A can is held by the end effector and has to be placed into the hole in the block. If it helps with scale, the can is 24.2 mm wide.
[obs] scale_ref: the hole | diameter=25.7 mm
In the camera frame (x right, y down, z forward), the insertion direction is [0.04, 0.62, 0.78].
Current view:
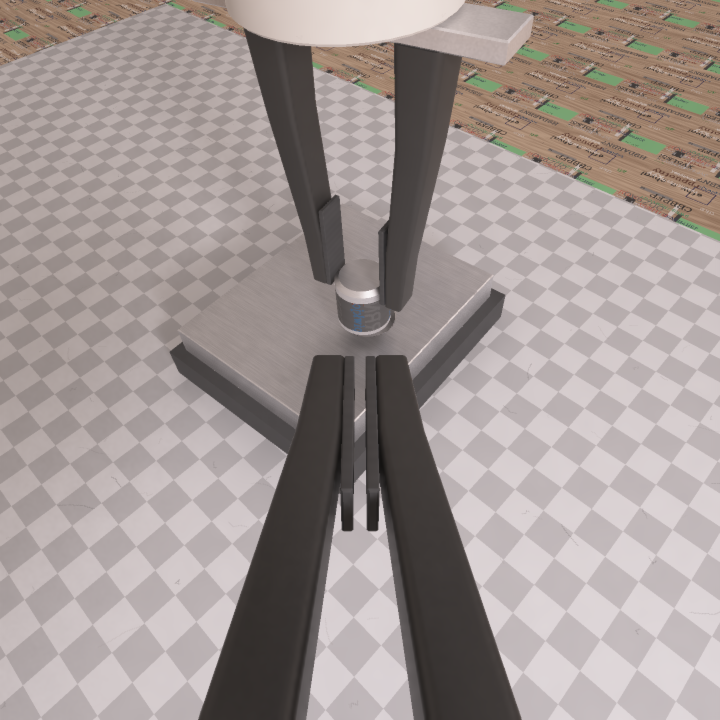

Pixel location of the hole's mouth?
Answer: [368, 315]
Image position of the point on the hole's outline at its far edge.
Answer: [367, 296]
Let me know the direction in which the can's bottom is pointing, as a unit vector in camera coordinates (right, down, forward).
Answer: [0.04, 0.62, 0.78]
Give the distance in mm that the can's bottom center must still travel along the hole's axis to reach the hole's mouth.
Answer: 6.7 mm
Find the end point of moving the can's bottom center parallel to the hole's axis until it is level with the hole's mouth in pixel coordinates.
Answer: [365, 327]
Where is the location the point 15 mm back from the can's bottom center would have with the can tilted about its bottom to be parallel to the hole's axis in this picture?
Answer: [363, 295]
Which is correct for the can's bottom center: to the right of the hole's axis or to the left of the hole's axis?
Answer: left
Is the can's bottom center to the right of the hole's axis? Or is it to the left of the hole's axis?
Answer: left
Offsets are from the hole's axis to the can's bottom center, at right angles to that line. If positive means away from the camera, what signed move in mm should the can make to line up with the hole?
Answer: +7.8 mm
